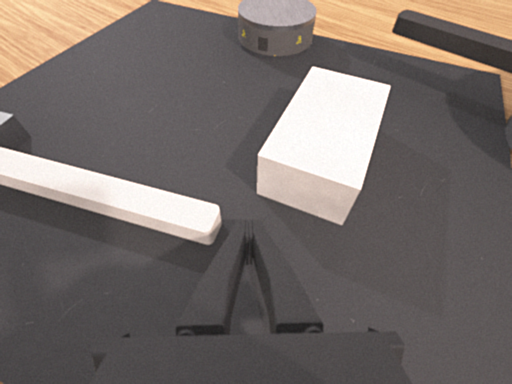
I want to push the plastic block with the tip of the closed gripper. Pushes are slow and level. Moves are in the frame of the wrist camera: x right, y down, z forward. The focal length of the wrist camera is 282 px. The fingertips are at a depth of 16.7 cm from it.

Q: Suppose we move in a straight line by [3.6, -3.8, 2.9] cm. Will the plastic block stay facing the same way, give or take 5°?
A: Yes.

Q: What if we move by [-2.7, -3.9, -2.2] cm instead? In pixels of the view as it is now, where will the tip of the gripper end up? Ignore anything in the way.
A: [194, 162]

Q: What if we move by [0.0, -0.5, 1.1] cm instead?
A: [249, 222]

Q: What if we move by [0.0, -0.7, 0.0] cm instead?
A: [249, 221]

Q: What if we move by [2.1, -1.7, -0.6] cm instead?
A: [285, 203]

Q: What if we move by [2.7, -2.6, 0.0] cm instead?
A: [294, 188]

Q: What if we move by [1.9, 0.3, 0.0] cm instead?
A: [281, 236]
